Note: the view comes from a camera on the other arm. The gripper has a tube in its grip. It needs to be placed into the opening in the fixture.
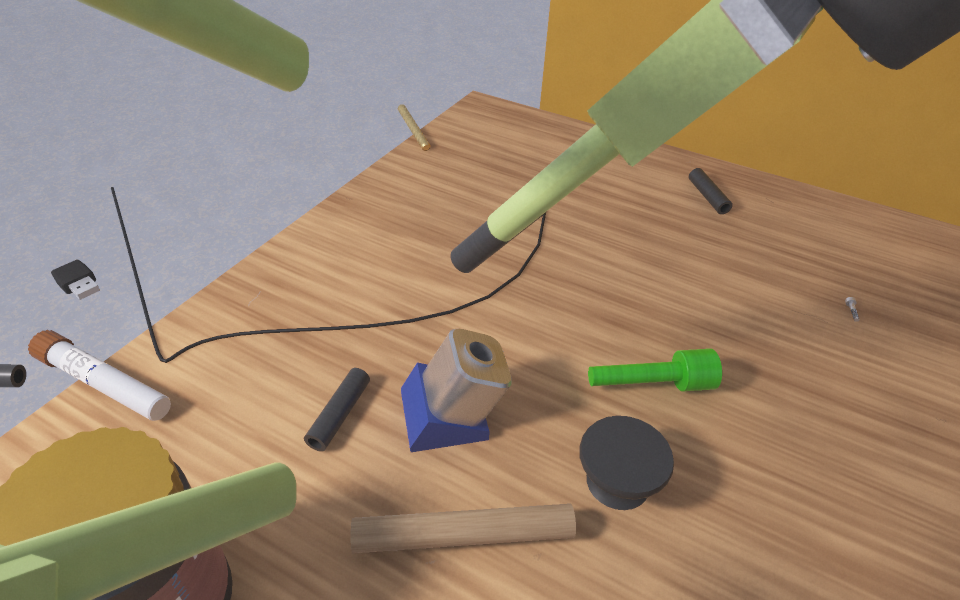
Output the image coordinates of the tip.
[462, 260]
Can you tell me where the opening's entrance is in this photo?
[481, 351]
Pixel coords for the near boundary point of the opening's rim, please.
[477, 358]
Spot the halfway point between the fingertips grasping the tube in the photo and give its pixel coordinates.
[516, 213]
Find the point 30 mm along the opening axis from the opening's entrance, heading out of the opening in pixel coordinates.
[513, 305]
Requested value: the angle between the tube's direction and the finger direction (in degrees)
0.0°
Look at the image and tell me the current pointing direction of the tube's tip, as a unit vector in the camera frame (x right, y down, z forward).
[-0.58, 0.41, 0.70]
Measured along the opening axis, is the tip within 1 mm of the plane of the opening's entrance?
No
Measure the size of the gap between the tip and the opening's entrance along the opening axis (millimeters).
43.7 mm
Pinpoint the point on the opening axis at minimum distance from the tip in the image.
[529, 283]
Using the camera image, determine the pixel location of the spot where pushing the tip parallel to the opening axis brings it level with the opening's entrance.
[417, 333]
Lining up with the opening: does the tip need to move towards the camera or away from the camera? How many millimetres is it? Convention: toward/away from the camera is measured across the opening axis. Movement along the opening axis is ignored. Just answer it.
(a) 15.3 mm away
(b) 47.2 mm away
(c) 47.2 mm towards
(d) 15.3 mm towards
a
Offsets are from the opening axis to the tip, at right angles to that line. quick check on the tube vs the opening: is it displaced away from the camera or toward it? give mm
toward the camera, 15.3 mm
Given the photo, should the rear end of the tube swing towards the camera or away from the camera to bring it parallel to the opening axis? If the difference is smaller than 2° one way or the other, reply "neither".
Away
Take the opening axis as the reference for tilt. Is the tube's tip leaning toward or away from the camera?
It's leaning away from the camera.
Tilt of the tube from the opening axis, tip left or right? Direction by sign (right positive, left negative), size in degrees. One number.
-14.6
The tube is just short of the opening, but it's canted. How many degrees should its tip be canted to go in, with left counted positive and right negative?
-14.6°
